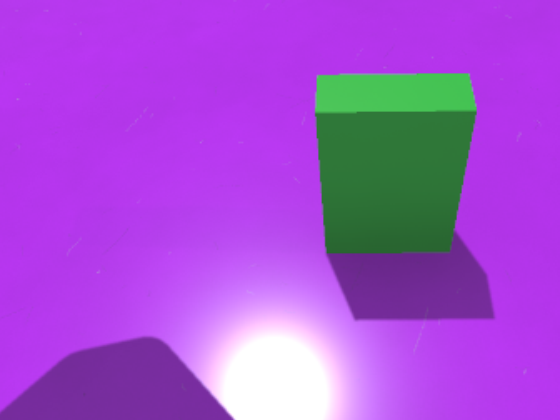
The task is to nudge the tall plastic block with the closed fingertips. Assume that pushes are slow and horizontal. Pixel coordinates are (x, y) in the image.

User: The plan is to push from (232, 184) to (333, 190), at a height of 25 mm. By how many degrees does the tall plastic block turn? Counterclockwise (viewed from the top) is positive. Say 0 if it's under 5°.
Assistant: 0
